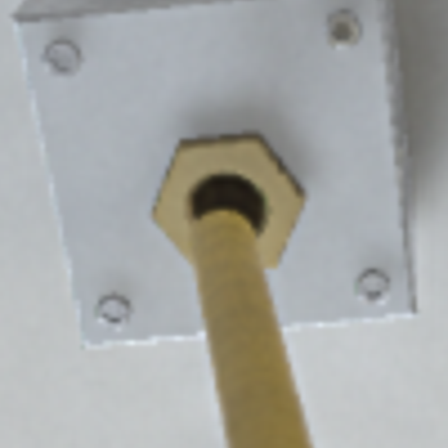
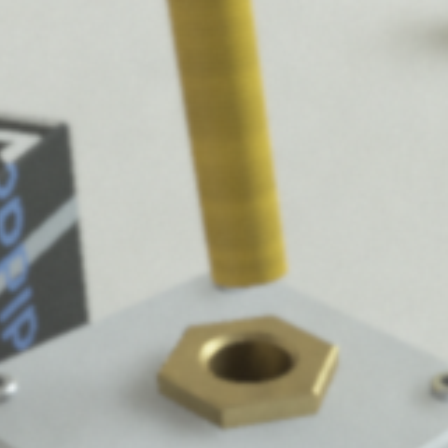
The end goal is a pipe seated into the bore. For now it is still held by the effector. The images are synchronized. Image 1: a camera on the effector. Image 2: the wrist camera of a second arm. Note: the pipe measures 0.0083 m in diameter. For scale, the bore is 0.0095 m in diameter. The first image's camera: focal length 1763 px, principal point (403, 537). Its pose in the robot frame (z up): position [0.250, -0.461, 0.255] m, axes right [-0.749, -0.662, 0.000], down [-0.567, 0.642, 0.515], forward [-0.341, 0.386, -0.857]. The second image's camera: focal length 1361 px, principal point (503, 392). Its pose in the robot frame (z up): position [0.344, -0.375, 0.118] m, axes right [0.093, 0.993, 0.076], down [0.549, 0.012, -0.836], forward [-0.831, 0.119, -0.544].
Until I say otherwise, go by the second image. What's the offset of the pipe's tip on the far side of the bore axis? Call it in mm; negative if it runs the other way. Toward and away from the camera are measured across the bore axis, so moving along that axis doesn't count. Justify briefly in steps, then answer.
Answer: The second image: tip at (249, 273), bore at (249, 357)
The first image: tip at (222, 242), bore at (227, 209)
Let g be the gap along the axis, d the offset away from the second image's camera, and s the offset to the right in the second image
s ≈ 0.3 mm
In the second image it looks 9.0 mm out along the axis: 0.85 g + 0.53 d = 9.0
In the first image it looks 0.3 mm across the axis (right is positive): 0.93 d - 0.37 s = 0.3
Solving: g = 10.3 mm, d = 0.4 mm
Answer: 0.4

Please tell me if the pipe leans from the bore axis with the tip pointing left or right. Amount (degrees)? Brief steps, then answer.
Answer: Tip at (249, 273)
20 mm back along its center line: (222, 89)
If it were straight, that would be at (244, 96)
The difference has a component of 22.2 px left
At about 10.17 px/mm, that's 22.2 / 10.17 = 2.2 mm
Its tail end leans asin(2.2 / 20) = 6° that way, so its tip points right
Answer: right, 6 degrees

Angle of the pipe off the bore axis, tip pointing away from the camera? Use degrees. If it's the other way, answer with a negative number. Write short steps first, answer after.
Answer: If it were straight, the pipe would be seen about 62° from end-on
It's seen about 69° from end-on
Its tail end leans 69 - 62 = 7° away from the camera, so its tip points towards the camera
Answer: -7

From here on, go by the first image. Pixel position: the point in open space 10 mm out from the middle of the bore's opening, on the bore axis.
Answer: (220, 238)

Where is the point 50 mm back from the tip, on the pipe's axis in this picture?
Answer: (263, 421)

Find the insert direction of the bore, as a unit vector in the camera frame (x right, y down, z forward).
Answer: [0.00, -0.51, 0.86]

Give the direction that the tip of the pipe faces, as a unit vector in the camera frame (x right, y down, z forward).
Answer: [-0.17, -0.50, 0.85]

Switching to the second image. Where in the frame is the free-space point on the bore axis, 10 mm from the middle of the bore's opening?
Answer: (247, 277)

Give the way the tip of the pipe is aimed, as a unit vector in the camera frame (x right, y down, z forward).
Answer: [0.05, 0.89, 0.45]

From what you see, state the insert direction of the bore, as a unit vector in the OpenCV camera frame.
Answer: [-0.08, 0.84, 0.54]

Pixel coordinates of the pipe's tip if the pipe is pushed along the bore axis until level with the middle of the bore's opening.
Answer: (252, 354)

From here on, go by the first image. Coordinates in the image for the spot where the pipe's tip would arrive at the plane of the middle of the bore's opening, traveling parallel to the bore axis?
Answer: (229, 213)
